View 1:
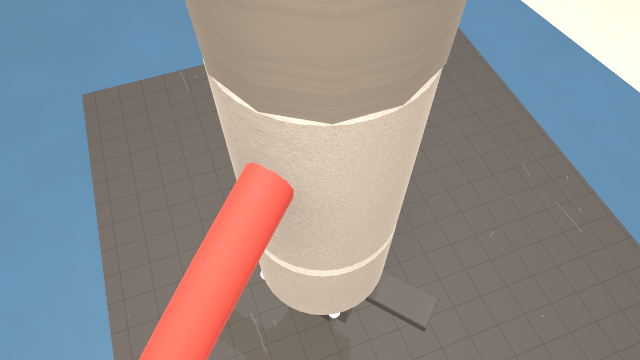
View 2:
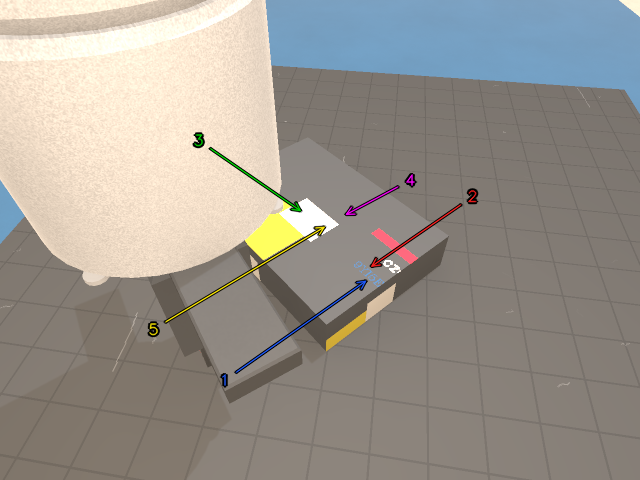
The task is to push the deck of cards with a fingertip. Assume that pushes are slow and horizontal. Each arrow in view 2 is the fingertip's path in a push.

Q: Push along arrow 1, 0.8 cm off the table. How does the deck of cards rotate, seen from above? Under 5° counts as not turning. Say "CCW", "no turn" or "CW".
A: CCW
